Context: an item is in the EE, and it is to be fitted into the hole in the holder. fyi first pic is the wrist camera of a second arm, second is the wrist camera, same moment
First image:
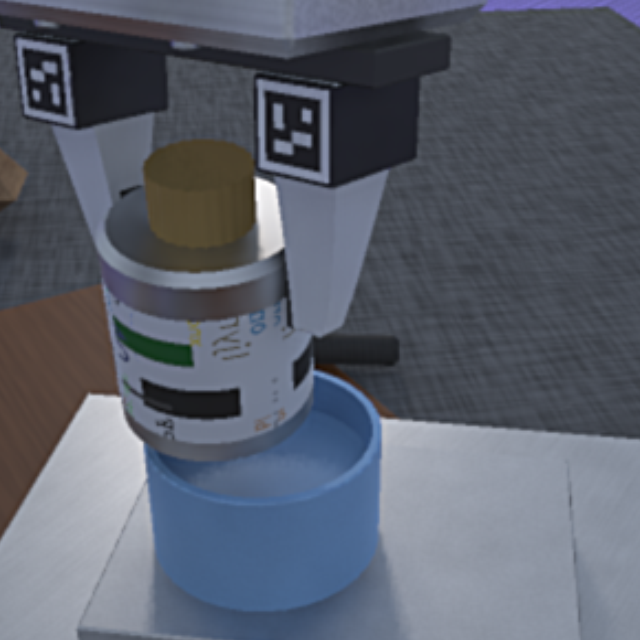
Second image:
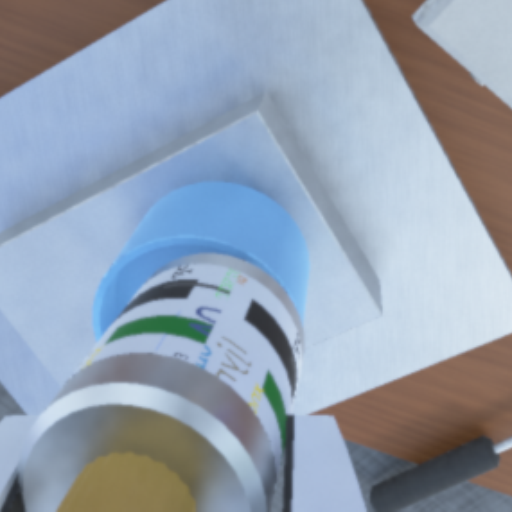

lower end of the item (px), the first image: (219, 402)
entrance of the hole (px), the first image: (263, 427)
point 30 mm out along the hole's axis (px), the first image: (259, 312)
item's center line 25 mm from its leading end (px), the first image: (211, 311)
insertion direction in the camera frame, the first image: [-0.01, 0.85, 0.52]
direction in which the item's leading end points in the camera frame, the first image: [-0.01, 0.79, 0.62]
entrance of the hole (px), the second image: (195, 330)
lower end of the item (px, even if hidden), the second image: (218, 331)
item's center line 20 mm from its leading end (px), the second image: (191, 389)
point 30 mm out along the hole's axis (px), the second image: (158, 431)
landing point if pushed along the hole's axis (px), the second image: (224, 312)
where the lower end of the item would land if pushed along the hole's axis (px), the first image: (221, 427)

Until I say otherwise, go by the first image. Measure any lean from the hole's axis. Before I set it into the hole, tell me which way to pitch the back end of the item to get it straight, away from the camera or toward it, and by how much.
Away from the camera by 6.4°

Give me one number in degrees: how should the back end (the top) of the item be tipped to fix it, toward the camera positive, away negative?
-6.4°

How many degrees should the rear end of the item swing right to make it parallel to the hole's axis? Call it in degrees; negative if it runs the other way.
0.9

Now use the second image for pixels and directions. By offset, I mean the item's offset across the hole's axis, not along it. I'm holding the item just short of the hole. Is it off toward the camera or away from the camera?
It's off toward the camera.
